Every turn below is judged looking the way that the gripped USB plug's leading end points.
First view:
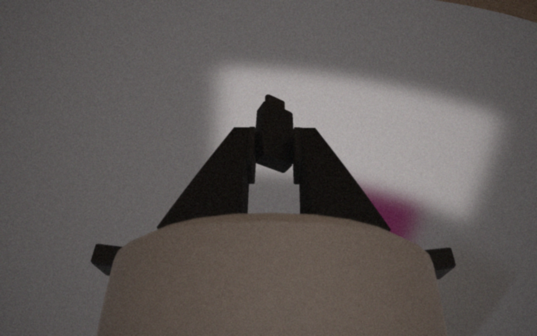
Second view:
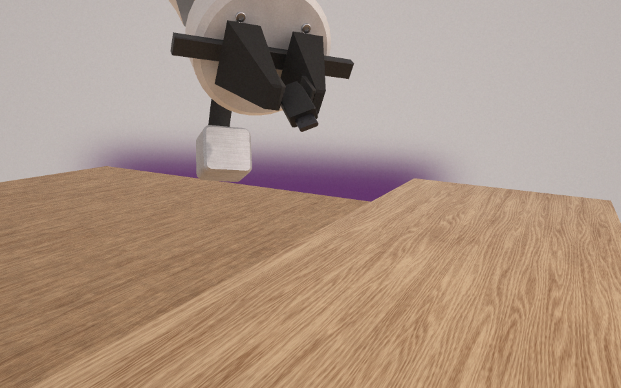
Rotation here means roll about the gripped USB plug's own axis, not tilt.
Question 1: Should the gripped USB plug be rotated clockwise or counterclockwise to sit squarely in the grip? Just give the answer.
counterclockwise

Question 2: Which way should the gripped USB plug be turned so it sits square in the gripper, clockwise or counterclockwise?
counterclockwise
